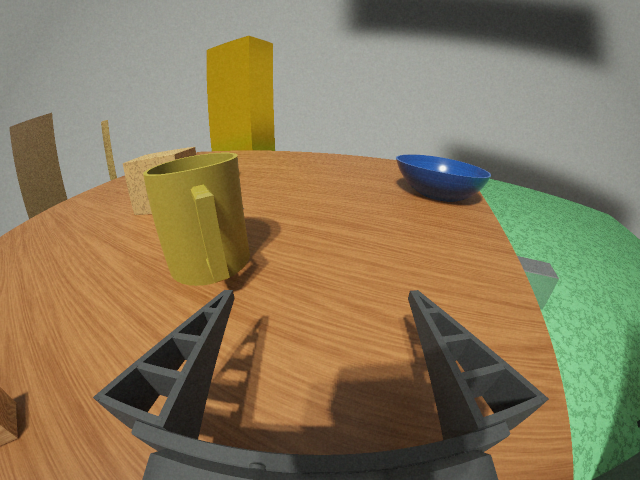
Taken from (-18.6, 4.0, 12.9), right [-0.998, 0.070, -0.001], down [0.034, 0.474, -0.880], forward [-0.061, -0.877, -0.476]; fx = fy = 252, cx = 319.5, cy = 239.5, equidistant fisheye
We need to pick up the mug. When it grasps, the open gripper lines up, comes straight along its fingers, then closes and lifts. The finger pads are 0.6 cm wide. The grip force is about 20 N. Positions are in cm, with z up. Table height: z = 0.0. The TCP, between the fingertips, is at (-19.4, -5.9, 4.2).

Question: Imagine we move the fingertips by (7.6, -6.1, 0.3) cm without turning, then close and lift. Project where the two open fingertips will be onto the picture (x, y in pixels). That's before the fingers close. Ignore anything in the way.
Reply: (162, 240) and (274, 240)

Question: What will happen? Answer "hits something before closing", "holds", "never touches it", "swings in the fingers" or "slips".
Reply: holds

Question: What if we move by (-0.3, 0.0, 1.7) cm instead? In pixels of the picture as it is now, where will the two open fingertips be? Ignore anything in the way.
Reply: (232, 268) and (419, 269)

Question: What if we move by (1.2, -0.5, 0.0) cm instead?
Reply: (215, 288) and (384, 290)
